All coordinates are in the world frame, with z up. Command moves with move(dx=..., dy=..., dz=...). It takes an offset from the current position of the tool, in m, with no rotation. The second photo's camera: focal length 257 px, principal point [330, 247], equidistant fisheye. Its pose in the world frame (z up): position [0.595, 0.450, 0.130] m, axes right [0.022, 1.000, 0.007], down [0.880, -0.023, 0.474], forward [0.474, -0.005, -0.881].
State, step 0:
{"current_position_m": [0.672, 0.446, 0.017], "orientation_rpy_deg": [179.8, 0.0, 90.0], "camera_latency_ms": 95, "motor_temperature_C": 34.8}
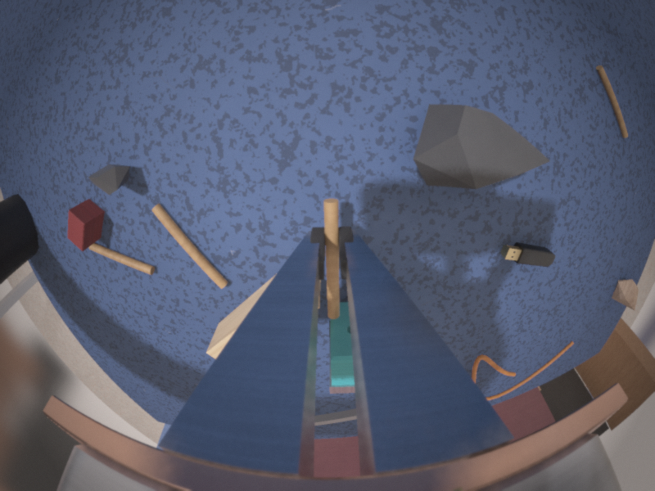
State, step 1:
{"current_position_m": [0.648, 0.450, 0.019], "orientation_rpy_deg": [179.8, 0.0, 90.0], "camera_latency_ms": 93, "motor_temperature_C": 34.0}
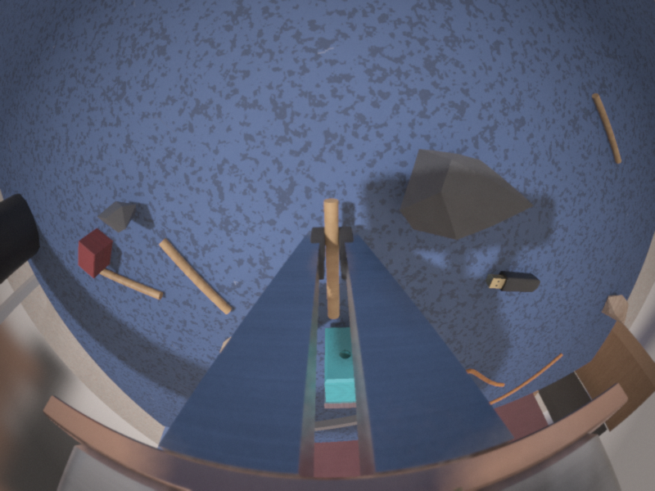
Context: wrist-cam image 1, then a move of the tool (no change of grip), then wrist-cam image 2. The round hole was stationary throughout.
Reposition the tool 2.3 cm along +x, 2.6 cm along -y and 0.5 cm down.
move(dx=0.023, dy=-0.026, dz=-0.005)
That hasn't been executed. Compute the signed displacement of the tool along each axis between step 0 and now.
[-0.024, 0.004, 0.002]
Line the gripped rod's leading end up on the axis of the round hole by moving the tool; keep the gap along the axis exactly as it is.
move(dx=0.000, dy=0.006, dz=0.010)
